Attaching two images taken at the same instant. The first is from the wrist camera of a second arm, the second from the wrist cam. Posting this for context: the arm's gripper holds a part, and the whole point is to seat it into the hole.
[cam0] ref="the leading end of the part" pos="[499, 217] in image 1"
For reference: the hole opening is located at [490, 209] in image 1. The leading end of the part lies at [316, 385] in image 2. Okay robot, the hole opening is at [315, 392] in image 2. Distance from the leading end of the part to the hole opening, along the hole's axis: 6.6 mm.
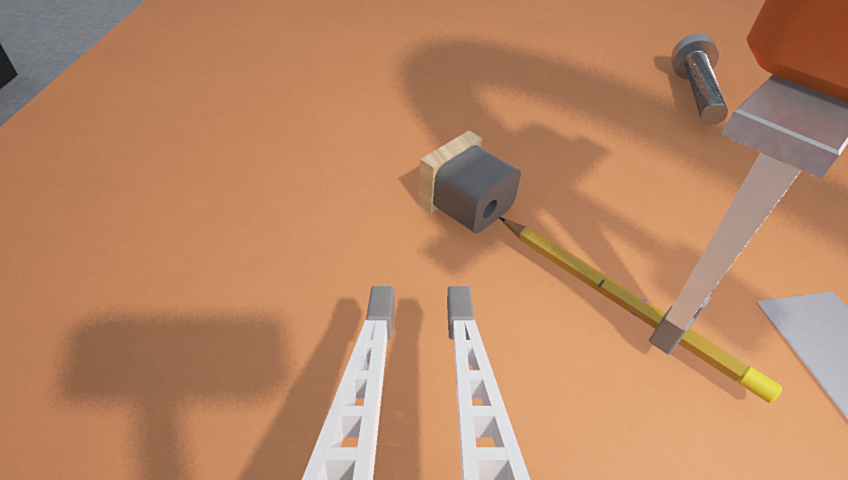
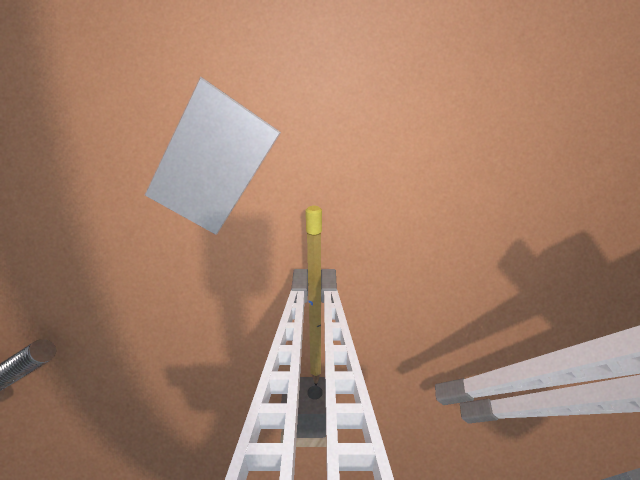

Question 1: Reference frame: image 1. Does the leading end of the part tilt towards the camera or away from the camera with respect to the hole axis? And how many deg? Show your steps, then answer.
If it were straight, the part would be seen about 68° from end-on
It's seen about 68° from end-on
Its back end leans 68 - 68 = 0°
Answer: 0°
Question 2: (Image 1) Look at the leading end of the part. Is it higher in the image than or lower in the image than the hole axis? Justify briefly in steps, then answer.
Leading end at [499, 217], hole at [490, 209]
Gap along the axis ≈ 6.6 mm
Pushed straight in, it lands at [488, 210]
Its miss has a component of 1.9 px down in the image
Scale that way ≈ 2.0 px/mm
Offset = 1.9 / 2.0 = 1.0 mm
Answer: Lower
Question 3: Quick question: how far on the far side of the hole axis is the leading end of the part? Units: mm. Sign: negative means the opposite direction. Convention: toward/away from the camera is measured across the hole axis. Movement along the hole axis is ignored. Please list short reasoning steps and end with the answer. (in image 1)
Image 1: leading end at [499, 217], hole at [490, 209]
Image 2: leading end at [316, 385], hole at [315, 392]
Let g be the gap along the axis, d the offset away from image 1's camera, and s the offset downward in image 1
s ≈ 1.0 mm
In image 1 it looks 6.0 mm out along the axis: 0.92 g + 0.4 d = 6.0
In image 2 it looks 0.8 mm across the axis (right is positive): -0.67 d + 0.75 s = 0.8
Solving: g = 6.6 mm, d = -0.1 mm
Answer: -0.1
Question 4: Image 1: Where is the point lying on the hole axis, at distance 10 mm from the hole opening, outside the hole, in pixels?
[505, 219]
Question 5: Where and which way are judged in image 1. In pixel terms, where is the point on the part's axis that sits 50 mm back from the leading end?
[585, 272]
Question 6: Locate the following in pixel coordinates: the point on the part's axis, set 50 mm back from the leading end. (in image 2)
[315, 333]
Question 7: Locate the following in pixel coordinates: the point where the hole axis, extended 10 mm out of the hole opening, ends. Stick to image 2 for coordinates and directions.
[314, 383]
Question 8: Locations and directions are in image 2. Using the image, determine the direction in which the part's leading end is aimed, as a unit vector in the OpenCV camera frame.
[0.00, 0.87, 0.50]
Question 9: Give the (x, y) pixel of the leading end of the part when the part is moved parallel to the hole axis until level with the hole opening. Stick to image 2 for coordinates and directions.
[316, 391]
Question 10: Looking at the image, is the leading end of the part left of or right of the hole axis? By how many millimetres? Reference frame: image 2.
Right, 0.8 mm
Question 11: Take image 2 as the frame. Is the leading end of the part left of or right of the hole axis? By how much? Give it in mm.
Right, 0.8 mm
